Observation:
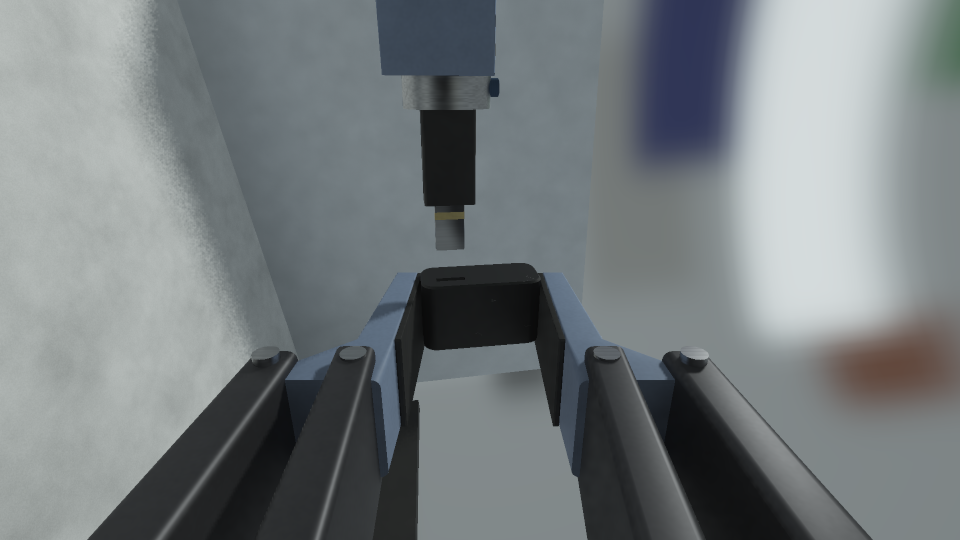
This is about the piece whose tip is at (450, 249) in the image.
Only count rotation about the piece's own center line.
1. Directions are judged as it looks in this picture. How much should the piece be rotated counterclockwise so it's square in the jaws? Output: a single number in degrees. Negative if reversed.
-11

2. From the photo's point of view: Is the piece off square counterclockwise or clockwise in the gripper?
Counterclockwise

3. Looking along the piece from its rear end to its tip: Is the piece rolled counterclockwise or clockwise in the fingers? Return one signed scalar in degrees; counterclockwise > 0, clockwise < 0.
11
